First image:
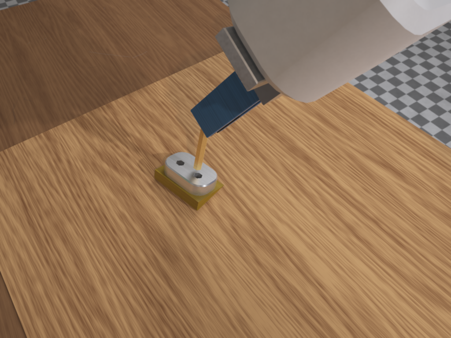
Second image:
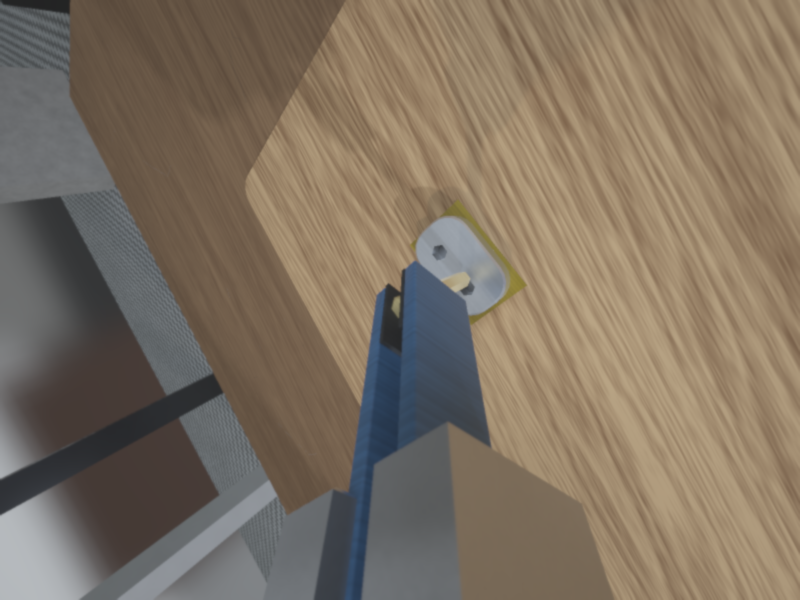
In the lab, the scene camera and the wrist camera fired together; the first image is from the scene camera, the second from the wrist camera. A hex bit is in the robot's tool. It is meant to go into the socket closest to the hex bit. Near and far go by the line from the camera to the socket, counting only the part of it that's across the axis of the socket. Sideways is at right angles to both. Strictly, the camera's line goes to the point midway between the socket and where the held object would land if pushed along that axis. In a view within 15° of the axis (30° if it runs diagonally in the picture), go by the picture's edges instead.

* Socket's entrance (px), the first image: (198, 175)
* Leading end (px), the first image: (197, 168)
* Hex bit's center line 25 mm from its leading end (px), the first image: (203, 139)
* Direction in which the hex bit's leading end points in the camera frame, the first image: [-0.20, 0.77, 0.61]
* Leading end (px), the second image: (462, 279)
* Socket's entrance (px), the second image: (466, 287)
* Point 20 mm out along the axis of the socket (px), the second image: (449, 297)
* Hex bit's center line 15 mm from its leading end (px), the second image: (449, 285)
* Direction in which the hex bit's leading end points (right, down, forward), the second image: [0.45, -0.19, 0.87]
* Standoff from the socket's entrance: 3.7 mm
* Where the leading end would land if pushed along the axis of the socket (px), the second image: (465, 277)
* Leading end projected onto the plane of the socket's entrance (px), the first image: (196, 172)
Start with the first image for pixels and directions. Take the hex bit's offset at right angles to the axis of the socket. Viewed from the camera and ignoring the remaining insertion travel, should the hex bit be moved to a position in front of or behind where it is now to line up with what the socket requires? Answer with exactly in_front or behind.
in_front
